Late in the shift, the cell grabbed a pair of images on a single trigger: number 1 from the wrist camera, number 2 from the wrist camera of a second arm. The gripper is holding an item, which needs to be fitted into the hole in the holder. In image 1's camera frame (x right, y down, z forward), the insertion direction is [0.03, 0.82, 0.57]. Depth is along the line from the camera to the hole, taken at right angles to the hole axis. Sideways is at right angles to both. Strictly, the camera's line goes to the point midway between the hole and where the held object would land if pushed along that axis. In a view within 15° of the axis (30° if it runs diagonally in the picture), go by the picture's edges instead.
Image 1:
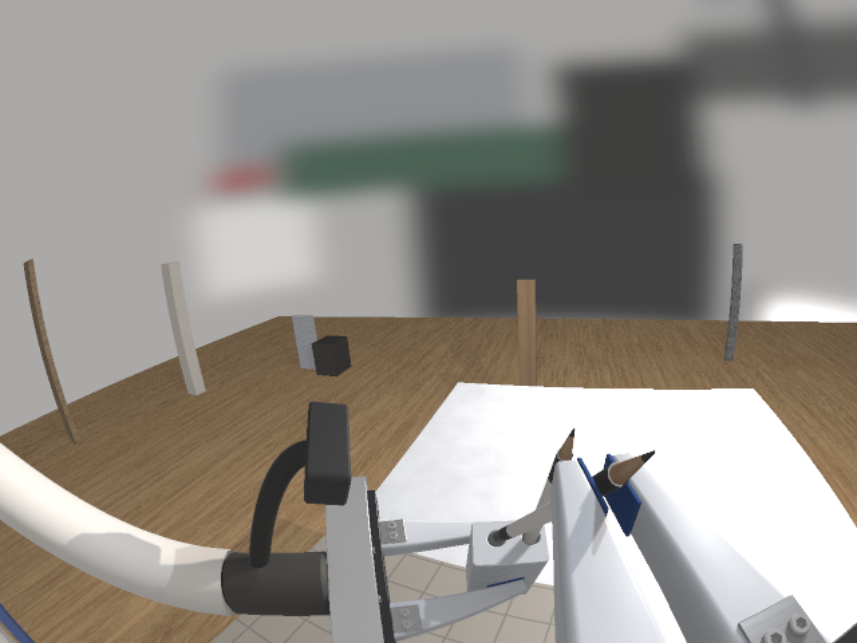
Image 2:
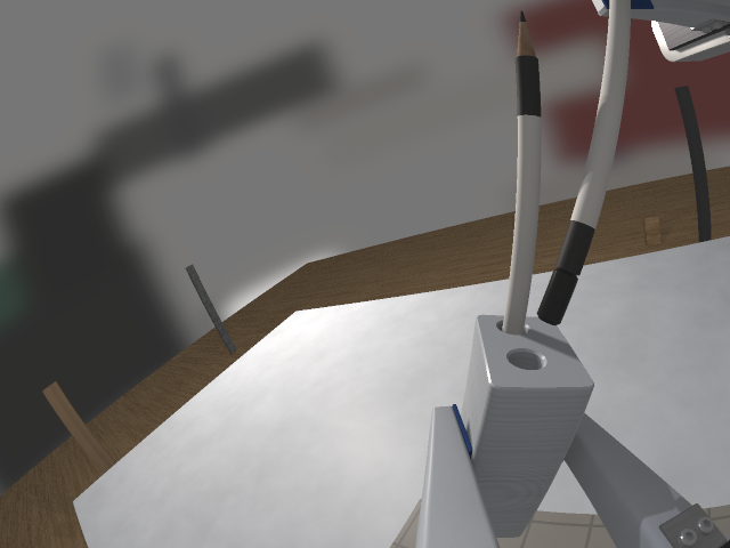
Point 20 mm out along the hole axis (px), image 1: [500, 525]
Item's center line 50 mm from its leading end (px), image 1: [527, 523]
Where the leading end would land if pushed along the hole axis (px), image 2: [538, 359]
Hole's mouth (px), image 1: [496, 538]
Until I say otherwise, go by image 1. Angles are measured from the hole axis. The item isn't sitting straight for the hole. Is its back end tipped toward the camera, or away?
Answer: Toward
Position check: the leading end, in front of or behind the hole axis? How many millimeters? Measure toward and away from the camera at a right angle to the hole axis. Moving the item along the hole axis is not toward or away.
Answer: In front, 4 mm
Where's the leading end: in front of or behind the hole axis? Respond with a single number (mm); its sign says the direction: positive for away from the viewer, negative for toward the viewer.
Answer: -4
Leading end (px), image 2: [547, 321]
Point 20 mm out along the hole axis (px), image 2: [539, 292]
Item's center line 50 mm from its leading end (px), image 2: [602, 150]
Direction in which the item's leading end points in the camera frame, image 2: [-0.31, 0.93, 0.20]
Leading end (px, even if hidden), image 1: [498, 536]
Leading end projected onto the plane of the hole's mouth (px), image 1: [496, 544]
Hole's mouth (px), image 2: [526, 358]
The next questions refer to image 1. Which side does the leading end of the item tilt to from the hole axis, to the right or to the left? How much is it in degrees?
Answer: Left, 13°
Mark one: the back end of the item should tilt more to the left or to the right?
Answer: left
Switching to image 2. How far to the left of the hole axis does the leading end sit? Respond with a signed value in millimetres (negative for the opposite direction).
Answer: -4
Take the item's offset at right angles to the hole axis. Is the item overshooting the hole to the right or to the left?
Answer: right
